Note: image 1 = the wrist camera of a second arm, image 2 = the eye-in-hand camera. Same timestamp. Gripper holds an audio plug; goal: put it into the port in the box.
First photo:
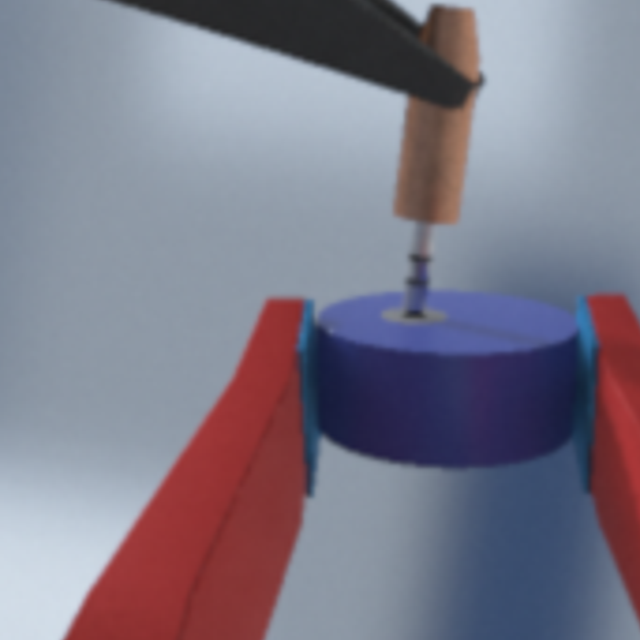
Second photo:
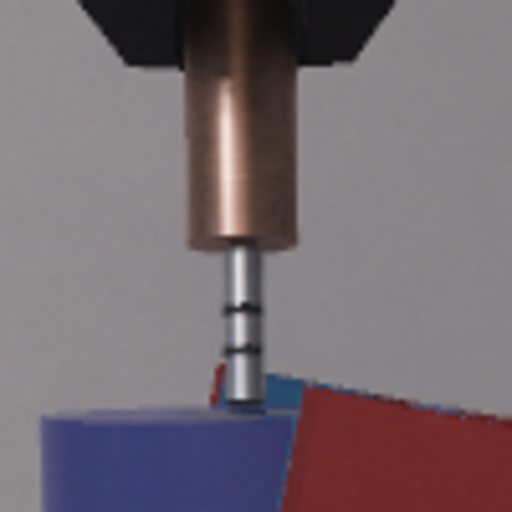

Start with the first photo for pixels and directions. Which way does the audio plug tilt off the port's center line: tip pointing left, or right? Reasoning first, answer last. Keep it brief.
Tip at [413, 311]
30 mm back along its center line: [440, 106]
If it were straight, that would be at [418, 104]
The difference has a component of 21.3 px right
At about 7.11 px/mm, that's 21.3 / 7.11 = 3.0 mm
Its tail end leans asin(3.0 / 30) = 6° that way, so its tip points left
Answer: Left
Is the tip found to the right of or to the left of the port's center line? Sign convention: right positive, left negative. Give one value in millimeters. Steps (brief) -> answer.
Tip at [413, 311], port at [414, 315]
Gap along the axis ≈ 0.6 mm
Pushed straight in, it lands at [413, 315]
Its miss has a component of 0.7 px left
Scale that way ≈ 6.9 px/mm
Offset = 0.7 / 6.9 = 0.1 mm
Answer: -0.1
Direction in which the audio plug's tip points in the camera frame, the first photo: [-0.13, 0.97, 0.21]
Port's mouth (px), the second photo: [245, 414]
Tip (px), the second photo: [245, 406]
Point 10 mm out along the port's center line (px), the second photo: [242, 297]
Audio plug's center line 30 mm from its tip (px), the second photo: [240, 61]
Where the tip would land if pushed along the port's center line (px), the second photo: [245, 414]
